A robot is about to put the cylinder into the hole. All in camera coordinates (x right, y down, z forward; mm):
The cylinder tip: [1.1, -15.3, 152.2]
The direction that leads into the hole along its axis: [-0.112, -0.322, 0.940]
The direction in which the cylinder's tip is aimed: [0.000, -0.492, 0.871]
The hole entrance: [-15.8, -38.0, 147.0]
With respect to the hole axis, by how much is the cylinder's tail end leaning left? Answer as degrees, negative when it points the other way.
6

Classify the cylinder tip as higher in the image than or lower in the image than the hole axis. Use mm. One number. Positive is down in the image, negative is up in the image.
23.2

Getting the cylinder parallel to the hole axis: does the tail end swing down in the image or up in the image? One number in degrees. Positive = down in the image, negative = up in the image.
-11

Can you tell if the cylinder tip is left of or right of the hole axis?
Right
